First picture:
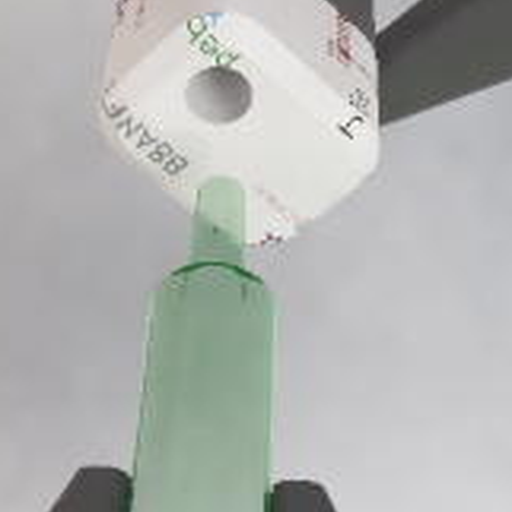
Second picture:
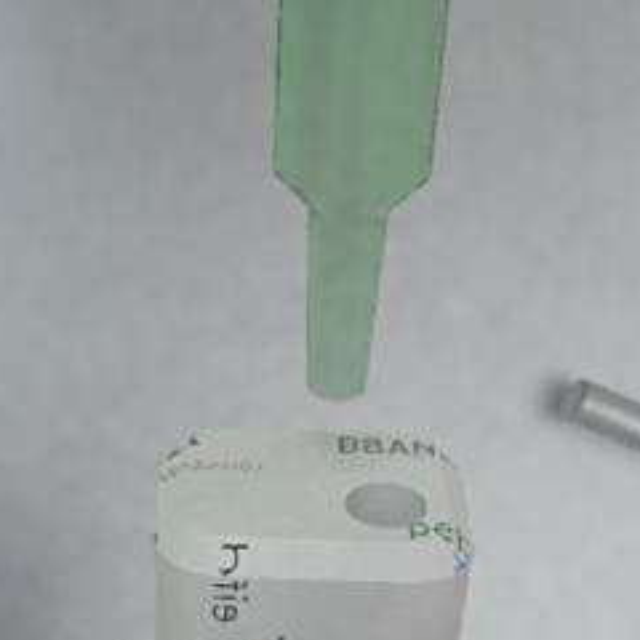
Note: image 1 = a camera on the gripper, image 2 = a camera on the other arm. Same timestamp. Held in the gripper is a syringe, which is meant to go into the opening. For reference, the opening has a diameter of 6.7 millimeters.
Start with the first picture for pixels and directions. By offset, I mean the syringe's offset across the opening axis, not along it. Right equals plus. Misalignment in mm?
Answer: 1 mm

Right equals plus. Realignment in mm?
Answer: -1 mm

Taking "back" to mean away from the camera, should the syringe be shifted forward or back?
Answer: forward

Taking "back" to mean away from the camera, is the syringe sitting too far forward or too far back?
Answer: too far back

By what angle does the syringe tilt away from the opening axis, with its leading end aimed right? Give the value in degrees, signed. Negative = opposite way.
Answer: 0
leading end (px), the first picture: (221, 195)
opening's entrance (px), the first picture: (218, 95)
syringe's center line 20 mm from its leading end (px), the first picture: (211, 328)
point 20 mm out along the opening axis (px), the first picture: (209, 217)
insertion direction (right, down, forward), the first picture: [0.09, -0.71, 0.70]
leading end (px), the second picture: (335, 386)
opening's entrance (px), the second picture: (385, 504)
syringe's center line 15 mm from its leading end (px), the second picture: (348, 203)
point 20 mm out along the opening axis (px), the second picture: (409, 273)
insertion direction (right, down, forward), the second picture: [-0.02, 0.77, 0.63]
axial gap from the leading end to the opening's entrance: 9 mm
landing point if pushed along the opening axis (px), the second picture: (329, 478)
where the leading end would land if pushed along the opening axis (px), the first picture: (225, 145)
